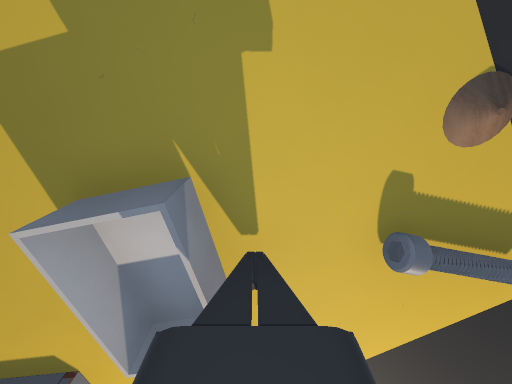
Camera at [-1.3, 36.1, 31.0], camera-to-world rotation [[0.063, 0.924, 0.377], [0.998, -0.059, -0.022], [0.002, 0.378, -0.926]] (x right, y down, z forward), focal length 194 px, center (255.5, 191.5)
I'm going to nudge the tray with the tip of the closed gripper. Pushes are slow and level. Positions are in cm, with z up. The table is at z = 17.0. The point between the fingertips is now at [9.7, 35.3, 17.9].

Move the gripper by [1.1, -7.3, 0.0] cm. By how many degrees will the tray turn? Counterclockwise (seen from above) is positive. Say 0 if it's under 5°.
0
